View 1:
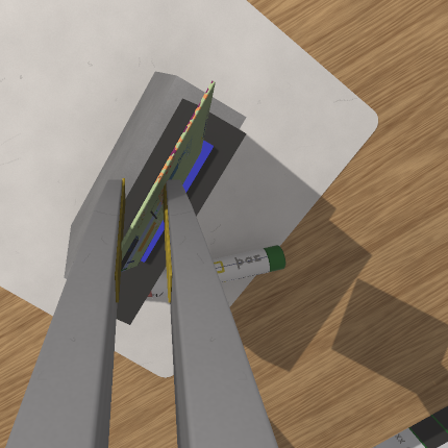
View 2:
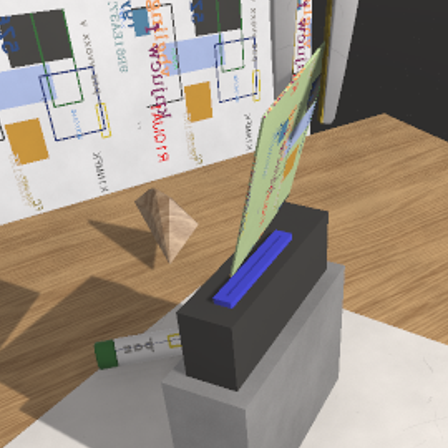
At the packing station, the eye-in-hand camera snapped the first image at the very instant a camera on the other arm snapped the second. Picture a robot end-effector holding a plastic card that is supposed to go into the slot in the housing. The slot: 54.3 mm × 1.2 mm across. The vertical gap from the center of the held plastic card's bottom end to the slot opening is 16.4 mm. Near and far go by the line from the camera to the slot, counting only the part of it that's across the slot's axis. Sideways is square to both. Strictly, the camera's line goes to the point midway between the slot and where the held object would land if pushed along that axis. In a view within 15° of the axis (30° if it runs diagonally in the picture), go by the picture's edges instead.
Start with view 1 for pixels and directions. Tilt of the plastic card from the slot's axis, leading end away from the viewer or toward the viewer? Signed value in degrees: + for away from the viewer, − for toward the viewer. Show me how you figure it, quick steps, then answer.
Leading end at (168, 208)
50 mm back along its center line: (164, 194)
If it were straight, that would be at (191, 254)
The difference has a component of 60.3 px toward the viewer
At about 2.96 px/mm, that's 60.3 / 2.96 = 20.4 mm
Its rear end leans asin(20.4 / 50) = 24° that way, so its leading end points away from the viewer
Answer: 24
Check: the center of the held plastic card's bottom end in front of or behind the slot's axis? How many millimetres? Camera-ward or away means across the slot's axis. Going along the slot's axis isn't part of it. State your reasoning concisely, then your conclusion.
View 1: leading end at (168, 208), slot at (169, 201)
View 2: leading end at (260, 234), slot at (255, 263)
Let g be the gap along the axis, d the offset away from view 1's camera, and s the offset to the right in view 1
s ≈ -1.7 mm
In view 1 it looks 2.2 mm out along the axis: 0.32 g + 0.95 d + 0.01 s = 2.2
In view 2 it looks 12.7 mm out along the axis: 0.84 g + 0.48 d - 0.26 s = 12.7
Solving: g = 16.4 mm, d = -3.2 mm
Answer: In front, 3.2 mm
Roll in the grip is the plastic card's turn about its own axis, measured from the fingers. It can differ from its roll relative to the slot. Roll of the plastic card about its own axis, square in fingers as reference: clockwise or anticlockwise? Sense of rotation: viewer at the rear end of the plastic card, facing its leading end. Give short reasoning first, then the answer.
Across its leading end, its midline runs from (138, 262) to (198, 154)
Square in the fingers, that would run from (168, 270) to (168, 147)
So it's rolled about 29° clockwise
Answer: Clockwise
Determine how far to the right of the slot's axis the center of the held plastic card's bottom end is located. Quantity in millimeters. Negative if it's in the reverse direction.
-1.7
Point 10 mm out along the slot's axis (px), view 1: (173, 208)
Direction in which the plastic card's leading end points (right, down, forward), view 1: [0.07, 0.08, 0.99]
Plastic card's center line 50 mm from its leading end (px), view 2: (281, 151)
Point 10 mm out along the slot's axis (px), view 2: (254, 244)
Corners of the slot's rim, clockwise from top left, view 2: (278, 236), (280, 236), (228, 294), (226, 294)
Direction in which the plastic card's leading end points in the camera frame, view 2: [-0.25, 0.46, 0.85]
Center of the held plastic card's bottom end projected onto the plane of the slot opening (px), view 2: (262, 265)
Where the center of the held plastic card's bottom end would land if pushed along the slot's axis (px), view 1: (163, 197)
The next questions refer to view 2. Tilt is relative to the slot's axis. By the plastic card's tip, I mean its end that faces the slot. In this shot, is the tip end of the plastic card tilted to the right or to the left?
It's tilted to the left.
